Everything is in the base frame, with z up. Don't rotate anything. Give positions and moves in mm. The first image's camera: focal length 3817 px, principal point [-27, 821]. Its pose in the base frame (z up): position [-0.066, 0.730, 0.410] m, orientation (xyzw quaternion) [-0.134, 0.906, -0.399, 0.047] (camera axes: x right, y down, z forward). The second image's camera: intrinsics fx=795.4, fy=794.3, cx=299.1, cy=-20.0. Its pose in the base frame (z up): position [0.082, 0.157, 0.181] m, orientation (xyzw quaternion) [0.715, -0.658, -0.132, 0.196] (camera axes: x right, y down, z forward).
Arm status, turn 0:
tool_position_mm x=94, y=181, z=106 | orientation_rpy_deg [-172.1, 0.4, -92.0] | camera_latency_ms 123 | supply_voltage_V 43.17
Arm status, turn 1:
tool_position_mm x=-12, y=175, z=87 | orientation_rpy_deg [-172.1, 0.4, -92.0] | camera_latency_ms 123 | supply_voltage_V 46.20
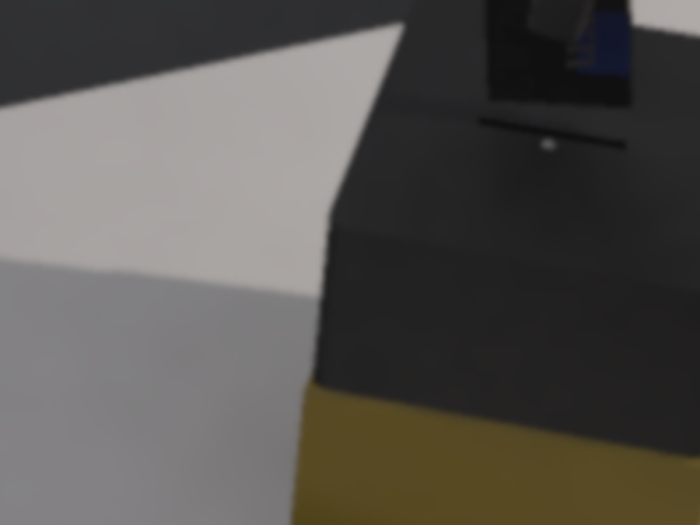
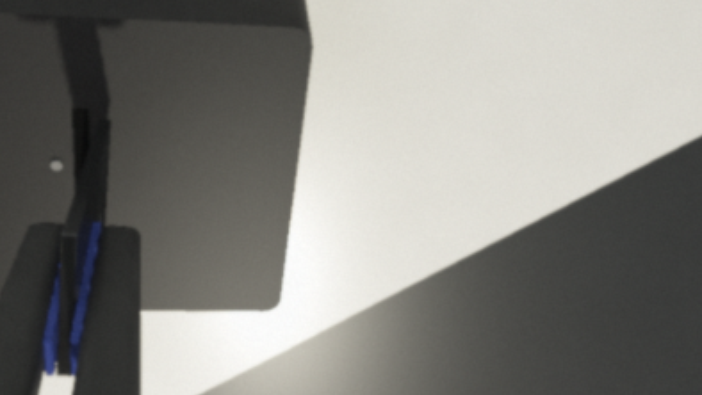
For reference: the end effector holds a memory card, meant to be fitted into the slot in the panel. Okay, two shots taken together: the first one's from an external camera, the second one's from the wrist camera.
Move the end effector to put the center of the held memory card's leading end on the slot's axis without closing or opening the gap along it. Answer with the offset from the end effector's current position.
x=0, y=4, z=0
